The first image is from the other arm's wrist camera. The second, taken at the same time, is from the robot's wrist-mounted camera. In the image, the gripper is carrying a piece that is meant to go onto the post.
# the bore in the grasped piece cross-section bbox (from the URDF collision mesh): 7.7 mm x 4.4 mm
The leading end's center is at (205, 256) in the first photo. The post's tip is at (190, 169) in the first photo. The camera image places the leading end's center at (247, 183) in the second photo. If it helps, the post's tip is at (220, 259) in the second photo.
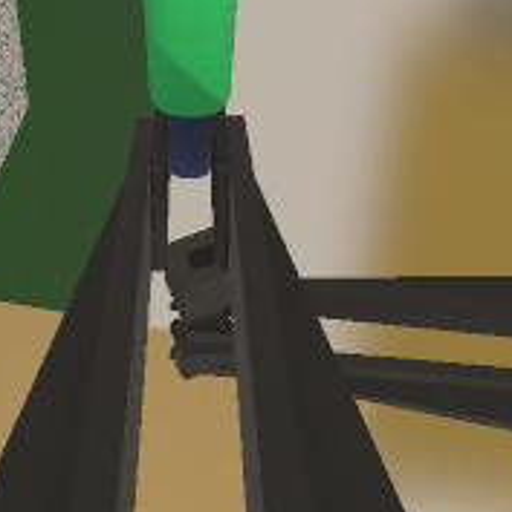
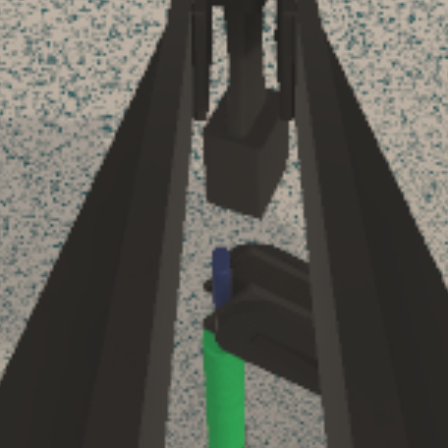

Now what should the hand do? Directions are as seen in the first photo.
Twist the piece 22° counterclockwise, as seen from its tail end. Shift the piece 3.2 mm left and 5.5 mm away from the camera. Then push it straight on.
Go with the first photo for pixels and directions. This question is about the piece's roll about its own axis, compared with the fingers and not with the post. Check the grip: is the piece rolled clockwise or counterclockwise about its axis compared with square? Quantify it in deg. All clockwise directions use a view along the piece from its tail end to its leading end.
clockwise, 22°
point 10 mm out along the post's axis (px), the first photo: (190, 193)
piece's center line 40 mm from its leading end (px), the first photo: (203, 319)
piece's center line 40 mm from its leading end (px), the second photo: (245, 21)
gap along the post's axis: 27.4 mm
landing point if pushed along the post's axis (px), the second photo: (248, 271)
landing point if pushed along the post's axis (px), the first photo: (207, 197)
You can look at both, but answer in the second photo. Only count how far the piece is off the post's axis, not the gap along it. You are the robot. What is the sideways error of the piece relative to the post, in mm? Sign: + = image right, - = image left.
+5.5 mm
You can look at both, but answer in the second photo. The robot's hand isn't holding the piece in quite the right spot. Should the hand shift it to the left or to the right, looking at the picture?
It should shift it to the left.
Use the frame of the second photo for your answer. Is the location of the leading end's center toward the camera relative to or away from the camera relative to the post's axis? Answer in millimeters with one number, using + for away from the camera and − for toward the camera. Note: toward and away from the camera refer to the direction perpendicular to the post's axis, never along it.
-3.2
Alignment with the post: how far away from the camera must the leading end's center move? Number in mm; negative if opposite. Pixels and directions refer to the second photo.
3.2
